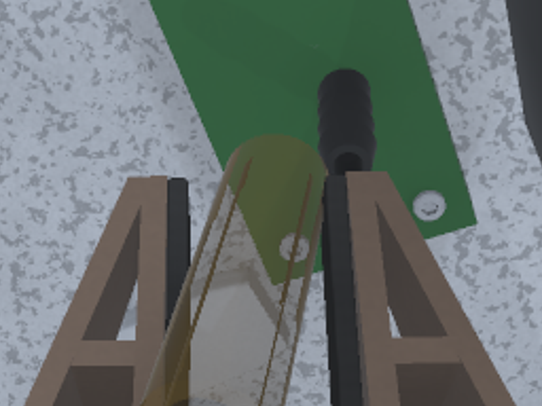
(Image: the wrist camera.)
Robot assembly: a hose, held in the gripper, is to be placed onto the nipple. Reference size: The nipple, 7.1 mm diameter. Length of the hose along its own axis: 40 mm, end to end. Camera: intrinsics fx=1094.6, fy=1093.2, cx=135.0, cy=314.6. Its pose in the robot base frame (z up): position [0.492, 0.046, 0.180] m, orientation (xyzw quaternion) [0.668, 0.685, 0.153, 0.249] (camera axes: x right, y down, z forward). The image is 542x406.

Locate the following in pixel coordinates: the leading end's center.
(276, 179)

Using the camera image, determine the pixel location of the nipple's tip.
(348, 166)

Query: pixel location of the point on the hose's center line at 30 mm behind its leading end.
(227, 355)

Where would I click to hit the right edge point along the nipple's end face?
(372, 165)

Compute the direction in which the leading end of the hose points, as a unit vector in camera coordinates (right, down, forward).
[0.24, -0.60, 0.77]

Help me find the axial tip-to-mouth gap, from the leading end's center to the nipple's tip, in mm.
14 mm

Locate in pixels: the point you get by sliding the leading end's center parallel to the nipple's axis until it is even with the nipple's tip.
(280, 127)

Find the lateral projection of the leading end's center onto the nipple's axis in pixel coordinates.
(351, 221)

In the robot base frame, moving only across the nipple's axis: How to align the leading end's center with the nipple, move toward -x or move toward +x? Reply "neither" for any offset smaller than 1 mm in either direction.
+x

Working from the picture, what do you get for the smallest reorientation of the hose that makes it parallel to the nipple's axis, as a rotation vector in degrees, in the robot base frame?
[-6, -5, 0]

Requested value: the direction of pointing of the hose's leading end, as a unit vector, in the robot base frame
[-0.08, 0.11, -0.99]

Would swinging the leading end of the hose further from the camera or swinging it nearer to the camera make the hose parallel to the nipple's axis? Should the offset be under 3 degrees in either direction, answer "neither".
Further

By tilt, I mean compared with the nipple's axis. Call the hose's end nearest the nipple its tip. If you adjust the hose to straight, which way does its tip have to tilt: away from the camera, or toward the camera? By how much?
Away from the camera, 4 degrees

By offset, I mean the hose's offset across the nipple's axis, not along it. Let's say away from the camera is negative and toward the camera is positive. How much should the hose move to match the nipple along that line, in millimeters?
-5 mm

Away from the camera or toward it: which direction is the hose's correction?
Away from the camera.

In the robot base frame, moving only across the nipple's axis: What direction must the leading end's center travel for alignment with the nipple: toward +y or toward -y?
+y

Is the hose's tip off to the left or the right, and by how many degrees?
The right, 6°

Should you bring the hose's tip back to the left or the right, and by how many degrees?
The left, 6°

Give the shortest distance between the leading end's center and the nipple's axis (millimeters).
9 mm
